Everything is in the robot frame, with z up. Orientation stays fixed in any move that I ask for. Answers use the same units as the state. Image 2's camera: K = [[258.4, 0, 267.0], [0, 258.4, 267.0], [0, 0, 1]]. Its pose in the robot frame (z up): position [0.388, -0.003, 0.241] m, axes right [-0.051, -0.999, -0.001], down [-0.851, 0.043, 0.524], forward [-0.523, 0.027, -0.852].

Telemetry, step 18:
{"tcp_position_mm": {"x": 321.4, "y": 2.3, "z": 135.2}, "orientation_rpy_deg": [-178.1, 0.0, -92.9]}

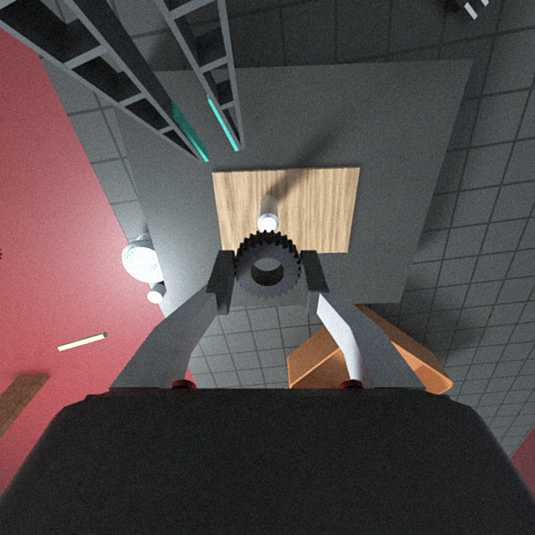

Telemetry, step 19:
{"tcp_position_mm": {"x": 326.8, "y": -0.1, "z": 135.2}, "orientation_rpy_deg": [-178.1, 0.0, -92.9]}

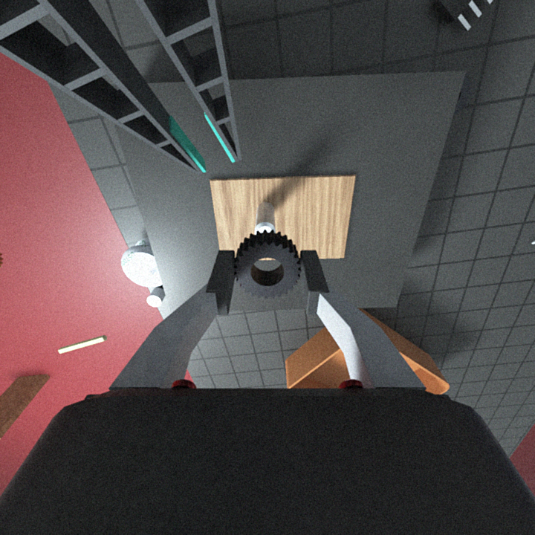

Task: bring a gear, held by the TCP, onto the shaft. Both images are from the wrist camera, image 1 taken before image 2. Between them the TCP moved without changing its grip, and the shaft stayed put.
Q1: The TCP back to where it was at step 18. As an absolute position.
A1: {"x": 321.4, "y": 2.3, "z": 135.2}

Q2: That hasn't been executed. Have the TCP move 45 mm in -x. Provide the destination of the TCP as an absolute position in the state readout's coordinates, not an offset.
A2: {"x": 281.8, "y": -0.1, "z": 135.2}
